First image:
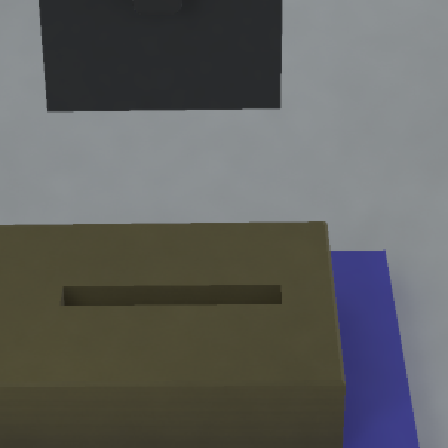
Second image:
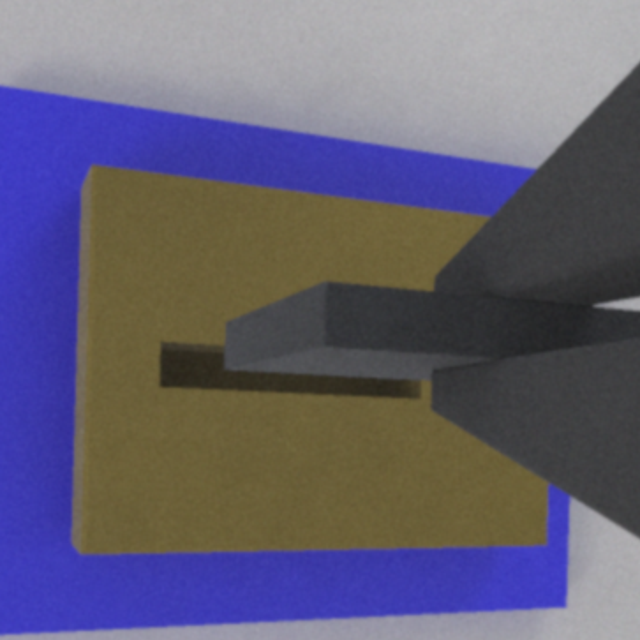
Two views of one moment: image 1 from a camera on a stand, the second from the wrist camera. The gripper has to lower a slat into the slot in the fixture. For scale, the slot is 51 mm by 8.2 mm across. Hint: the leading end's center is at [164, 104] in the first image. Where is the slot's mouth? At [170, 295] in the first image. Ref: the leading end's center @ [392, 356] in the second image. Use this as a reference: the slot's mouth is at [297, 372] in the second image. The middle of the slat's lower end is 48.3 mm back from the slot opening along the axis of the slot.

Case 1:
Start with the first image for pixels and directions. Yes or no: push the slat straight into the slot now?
Yes. It's lined up and straight, so guide it straight in.
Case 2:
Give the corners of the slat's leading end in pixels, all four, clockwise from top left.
[50, 99], [279, 96], [280, 109], [47, 112]
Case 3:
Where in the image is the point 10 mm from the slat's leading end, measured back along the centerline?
[162, 60]
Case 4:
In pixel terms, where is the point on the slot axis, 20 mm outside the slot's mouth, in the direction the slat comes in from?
[168, 220]
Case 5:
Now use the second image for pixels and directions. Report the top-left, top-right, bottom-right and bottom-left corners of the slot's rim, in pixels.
[160, 341], [422, 358], [420, 399], [159, 387]
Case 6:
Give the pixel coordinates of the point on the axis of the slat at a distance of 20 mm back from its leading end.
[449, 347]
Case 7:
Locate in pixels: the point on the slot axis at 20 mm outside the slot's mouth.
[331, 366]
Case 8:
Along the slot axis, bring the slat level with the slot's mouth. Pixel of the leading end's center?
[297, 372]
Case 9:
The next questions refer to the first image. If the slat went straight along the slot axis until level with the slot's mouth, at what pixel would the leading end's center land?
[171, 294]
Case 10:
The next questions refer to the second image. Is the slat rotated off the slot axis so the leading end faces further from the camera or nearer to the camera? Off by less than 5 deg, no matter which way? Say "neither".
neither
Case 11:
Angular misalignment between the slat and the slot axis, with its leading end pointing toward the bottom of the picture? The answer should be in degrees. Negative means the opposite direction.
0.0
